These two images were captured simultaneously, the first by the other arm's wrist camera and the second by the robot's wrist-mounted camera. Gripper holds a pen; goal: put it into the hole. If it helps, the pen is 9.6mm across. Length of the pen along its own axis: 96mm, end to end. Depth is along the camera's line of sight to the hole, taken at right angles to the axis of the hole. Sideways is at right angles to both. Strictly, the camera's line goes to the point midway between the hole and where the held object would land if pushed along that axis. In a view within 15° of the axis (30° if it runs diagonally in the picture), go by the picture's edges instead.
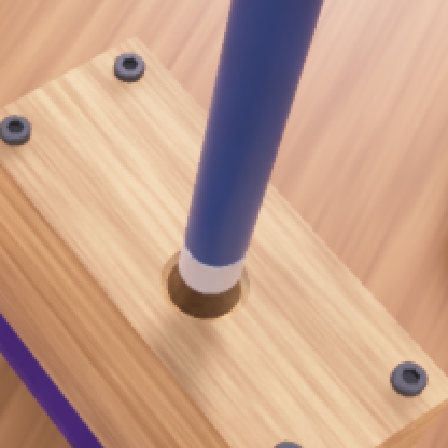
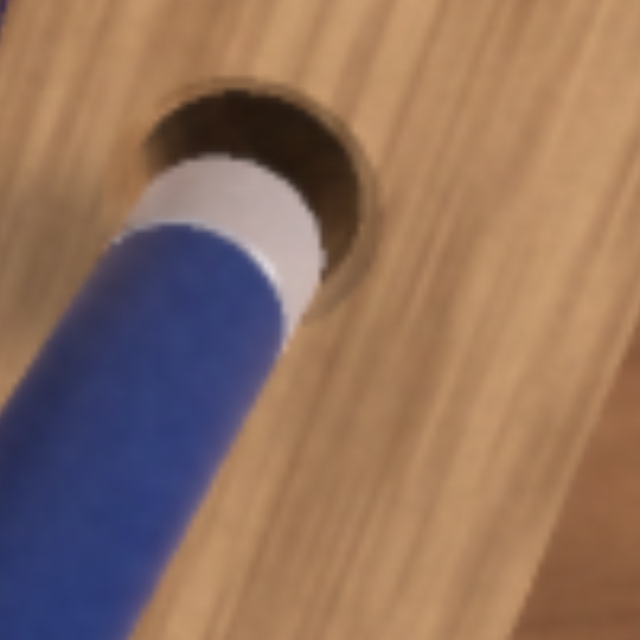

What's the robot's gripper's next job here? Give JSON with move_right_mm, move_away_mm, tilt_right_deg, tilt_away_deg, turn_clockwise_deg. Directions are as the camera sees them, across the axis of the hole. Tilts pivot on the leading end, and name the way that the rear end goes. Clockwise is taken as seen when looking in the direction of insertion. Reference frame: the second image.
{"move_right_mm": 0.0, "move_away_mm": 0.0, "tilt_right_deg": 5, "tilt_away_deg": -2, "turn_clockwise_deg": 0}
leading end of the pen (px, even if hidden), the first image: [209, 268]
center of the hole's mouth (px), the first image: [205, 283]
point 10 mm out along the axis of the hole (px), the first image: [216, 248]
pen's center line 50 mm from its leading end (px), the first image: [260, 65]
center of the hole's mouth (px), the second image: [242, 208]
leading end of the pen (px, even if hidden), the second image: [229, 241]
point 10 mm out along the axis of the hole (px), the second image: [213, 287]
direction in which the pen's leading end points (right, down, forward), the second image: [0.12, -0.38, 0.92]
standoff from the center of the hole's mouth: 4.3 mm
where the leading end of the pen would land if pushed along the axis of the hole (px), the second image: [241, 208]
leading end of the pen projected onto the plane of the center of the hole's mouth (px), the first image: [205, 283]
